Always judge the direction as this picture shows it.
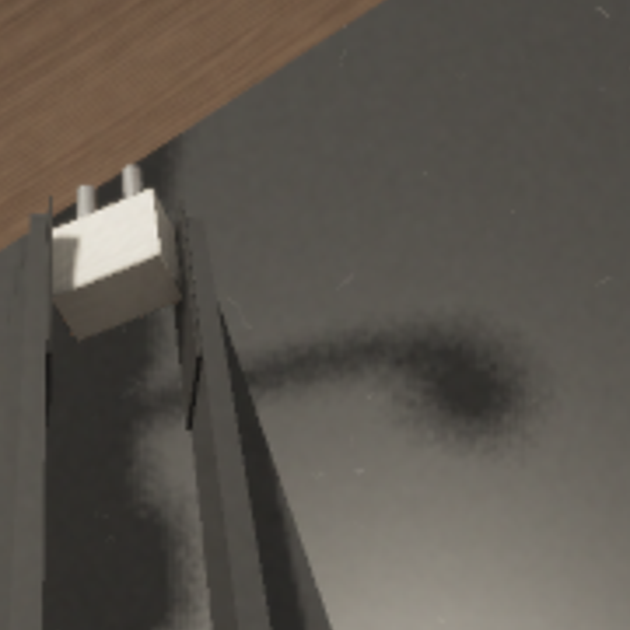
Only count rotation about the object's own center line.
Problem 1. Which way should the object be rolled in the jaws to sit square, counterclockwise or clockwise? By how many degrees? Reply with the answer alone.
Clockwise, 28°
